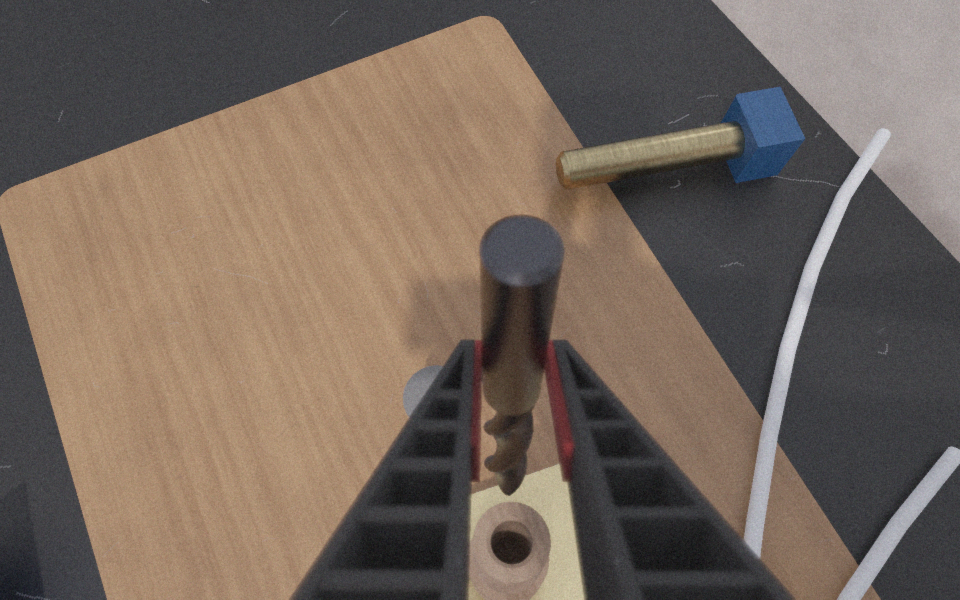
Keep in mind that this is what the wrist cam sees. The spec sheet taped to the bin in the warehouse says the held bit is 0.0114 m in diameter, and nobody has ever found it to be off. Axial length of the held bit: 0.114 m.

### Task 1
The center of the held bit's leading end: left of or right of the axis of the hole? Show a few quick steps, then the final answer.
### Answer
Leading end at x=504, y=475, hole at x=511, y=541
Gap along the axis ≈ 9.3 mm
Pushed straight in, it lands at x=503, y=483
Its miss has a component of 7.0 px left
Scale that way ≈ 3.56 px/mm
Offset = 7.0 / 3.56 = 2.0 mm
Answer: Left
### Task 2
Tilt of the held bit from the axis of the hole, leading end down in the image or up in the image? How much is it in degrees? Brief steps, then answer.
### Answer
Leading end at x=504, y=475
50 mm back along its center line: x=509, y=412
If it were straight, that would be at x=511, y=416
The difference has a component of 3.5 px up in the image
At about 4.52 px/mm, that's 3.5 / 4.52 = 0.8 mm
Its rear end leans asin(0.8 / 50) = 1° that way, so its leading end points down in the image
Answer: Down, 1 degree
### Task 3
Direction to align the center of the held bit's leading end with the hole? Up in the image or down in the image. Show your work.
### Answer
Leading end at x=504, y=475, hole at x=511, y=541
Gap along the axis ≈ 9.3 mm
Pushed straight in, it lands at x=503, y=483
Its miss has a component of 57.3 px up in the image
Scale that way ≈ 3.65 px/mm
Offset = 57.3 / 3.65 = 15.7 mm
Answer: Down
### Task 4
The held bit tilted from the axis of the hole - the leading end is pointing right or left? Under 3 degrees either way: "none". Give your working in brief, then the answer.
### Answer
Leading end at x=504, y=475
50 mm back along its center line: x=509, y=412
If it were straight, that would be at x=511, y=416
The difference has a component of 1.5 px left
At about 4.72 px/mm, that's 1.5 / 4.72 = 0.3 mm
Its rear end leans asin(0.3 / 50) = 0° that way
Answer: none
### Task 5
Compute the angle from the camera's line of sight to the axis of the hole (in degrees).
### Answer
10 degrees
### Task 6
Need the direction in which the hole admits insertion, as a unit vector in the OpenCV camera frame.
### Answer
[0.00, 0.47, 0.88]
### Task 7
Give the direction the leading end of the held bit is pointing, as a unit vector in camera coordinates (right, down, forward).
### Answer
[0.01, 0.49, 0.87]
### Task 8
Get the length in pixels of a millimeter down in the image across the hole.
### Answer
3.8
